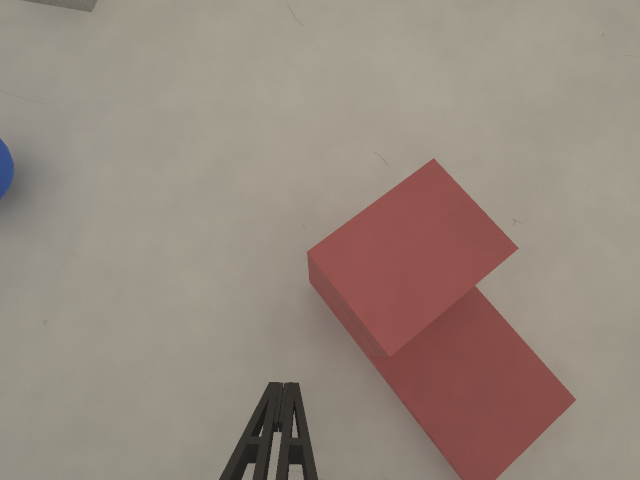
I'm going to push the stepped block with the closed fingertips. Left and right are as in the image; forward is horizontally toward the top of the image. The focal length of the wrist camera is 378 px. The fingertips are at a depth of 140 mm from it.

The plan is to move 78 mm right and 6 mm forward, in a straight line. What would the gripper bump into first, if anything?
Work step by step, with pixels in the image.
Path of the gripper's tip: (284, 386) to (491, 369)
Height above the table: 17 mm to 17 mm
Nothing is in the way.
Answer: Nothing
